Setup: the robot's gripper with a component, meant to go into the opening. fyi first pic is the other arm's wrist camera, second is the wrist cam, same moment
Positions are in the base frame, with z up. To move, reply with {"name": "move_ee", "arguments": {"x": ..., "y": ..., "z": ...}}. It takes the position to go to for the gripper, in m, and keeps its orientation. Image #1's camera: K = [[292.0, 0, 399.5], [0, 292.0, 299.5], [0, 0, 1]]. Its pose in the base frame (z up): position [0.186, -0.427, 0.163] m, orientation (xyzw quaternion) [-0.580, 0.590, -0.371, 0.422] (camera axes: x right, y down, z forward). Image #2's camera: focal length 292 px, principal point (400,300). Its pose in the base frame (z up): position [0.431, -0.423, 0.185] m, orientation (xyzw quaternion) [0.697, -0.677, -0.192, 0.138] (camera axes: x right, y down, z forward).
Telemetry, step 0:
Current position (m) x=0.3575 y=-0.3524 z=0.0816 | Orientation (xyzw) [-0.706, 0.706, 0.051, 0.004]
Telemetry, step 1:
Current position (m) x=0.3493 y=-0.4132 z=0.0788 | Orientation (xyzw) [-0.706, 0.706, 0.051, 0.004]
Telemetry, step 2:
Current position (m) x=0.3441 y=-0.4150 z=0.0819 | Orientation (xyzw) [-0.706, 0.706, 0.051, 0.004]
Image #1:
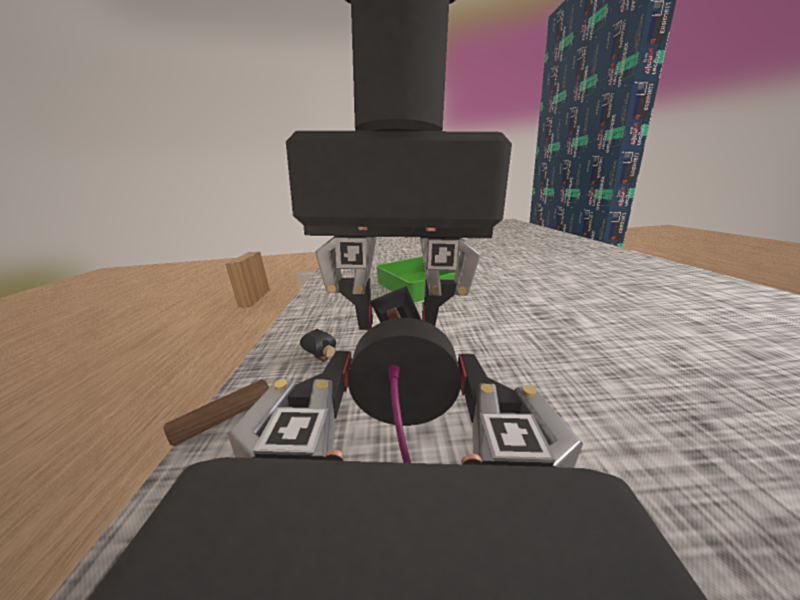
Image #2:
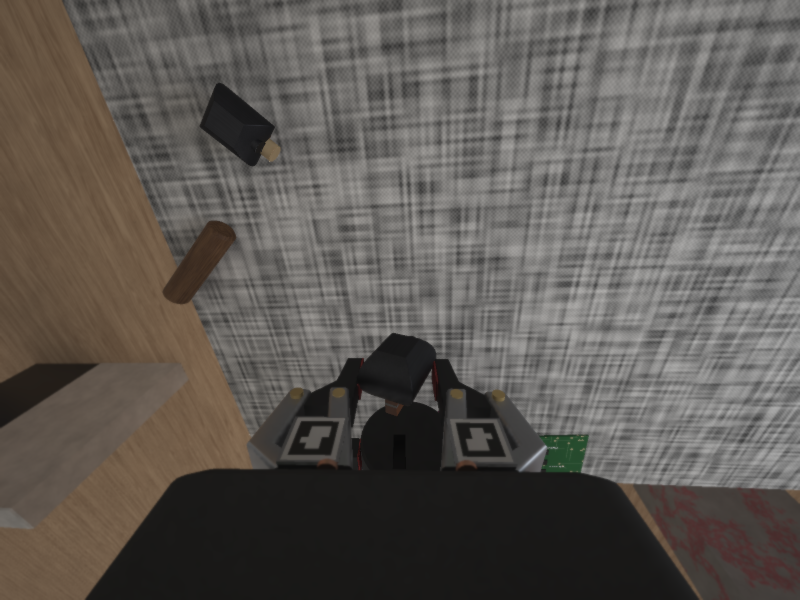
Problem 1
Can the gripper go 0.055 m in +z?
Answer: {"name": "move_ee", "arguments": {"x": 0.3441, "y": -0.4150, "z": 0.1369}}

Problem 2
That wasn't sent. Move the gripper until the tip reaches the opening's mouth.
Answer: {"name": "move_ee", "arguments": {"x": 0.3156, "y": -0.4156, "z": 0.0855}}
